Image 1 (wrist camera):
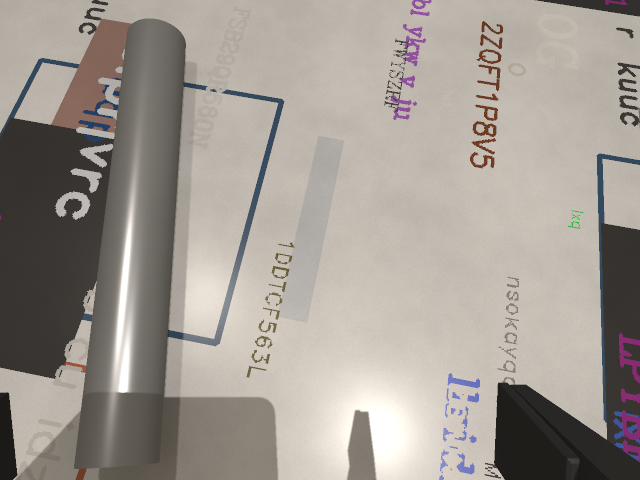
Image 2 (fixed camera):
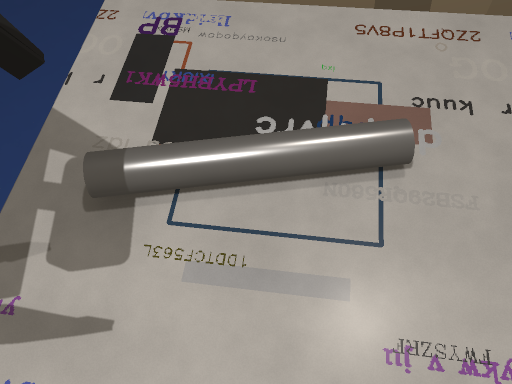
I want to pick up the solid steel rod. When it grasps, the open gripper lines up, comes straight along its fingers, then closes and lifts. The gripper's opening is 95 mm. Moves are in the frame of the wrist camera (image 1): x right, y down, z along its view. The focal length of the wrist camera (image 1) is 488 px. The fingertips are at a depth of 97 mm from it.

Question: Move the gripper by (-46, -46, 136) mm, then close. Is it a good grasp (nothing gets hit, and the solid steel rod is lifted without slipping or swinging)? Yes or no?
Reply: Yes
